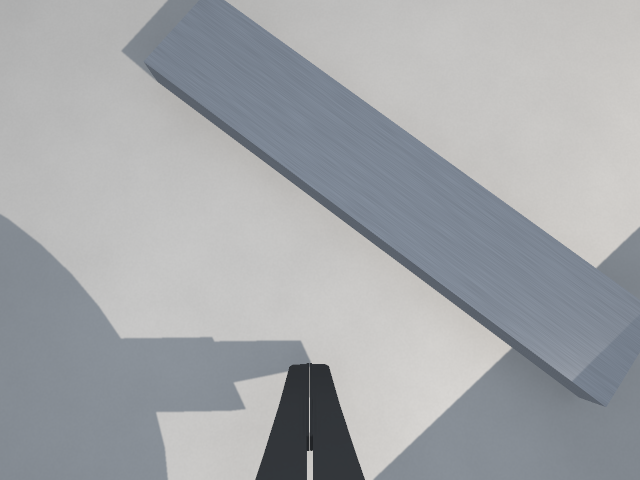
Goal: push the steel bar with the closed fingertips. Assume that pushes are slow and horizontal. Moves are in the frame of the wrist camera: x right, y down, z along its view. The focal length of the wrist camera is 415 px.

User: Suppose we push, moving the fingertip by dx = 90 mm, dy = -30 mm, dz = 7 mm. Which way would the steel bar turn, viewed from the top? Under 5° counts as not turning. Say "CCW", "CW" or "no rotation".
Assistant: CCW
